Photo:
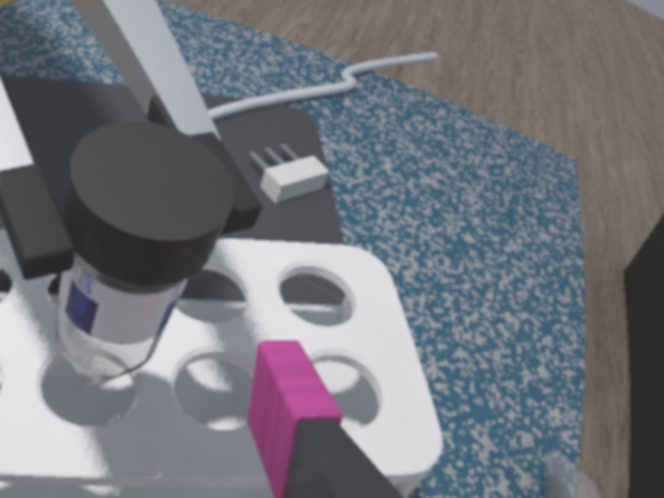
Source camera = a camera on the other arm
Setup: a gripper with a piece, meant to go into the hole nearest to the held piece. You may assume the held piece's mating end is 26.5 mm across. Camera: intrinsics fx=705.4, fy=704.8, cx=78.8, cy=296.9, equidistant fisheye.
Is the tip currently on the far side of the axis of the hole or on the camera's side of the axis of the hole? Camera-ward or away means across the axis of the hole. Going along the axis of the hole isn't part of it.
Camera's side

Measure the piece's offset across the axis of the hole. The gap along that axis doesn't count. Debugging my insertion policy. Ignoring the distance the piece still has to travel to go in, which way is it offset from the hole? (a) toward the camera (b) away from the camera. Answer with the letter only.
a

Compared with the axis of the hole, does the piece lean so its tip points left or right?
Left

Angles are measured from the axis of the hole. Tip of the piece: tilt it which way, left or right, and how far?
6° to the right

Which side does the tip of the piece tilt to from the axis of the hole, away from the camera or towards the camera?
Away

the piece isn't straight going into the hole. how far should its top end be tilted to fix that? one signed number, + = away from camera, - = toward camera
+5°
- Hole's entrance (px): [89, 382]
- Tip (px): [92, 376]
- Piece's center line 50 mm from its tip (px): [127, 262]
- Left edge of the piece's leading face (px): [80, 374]
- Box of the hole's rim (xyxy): [40, 344, 136, 424]
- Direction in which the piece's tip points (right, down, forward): [-0.14, 0.58, 0.80]
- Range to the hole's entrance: 19.8 cm
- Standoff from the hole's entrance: 5.6 mm
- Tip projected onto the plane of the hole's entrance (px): [91, 387]
